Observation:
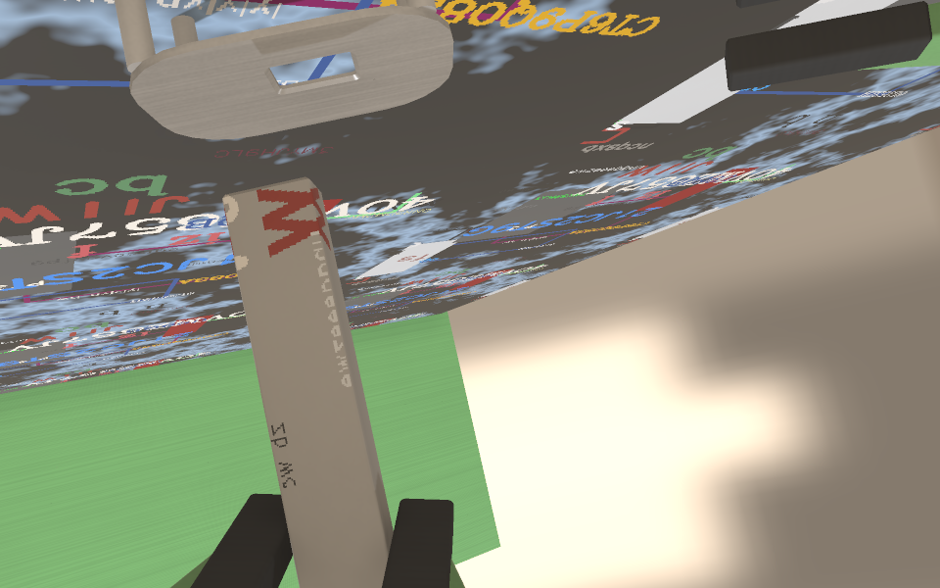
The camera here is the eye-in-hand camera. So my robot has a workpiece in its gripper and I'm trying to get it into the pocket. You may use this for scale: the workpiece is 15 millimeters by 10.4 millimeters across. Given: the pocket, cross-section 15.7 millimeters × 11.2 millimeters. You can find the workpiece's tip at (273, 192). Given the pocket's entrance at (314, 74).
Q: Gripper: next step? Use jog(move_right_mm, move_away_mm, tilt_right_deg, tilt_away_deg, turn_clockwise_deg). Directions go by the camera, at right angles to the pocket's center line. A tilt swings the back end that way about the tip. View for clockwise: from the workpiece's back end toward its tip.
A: jog(11.8, 11.0, 0, 0, 2)

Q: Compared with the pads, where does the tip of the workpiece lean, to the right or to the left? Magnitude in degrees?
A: 15° left

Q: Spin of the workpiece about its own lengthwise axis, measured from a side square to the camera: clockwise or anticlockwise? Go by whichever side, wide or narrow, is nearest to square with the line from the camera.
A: Anticlockwise

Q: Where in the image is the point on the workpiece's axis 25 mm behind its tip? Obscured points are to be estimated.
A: (301, 332)

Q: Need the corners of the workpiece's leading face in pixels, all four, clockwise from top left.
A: (225, 194), (305, 176), (317, 190), (242, 206)

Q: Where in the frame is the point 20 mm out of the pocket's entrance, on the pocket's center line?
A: (335, 171)

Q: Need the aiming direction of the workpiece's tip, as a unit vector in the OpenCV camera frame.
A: [-0.22, -0.97, 0.09]

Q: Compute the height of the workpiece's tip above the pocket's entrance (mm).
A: 25.2

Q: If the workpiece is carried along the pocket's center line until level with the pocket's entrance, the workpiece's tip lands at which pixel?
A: (245, 56)
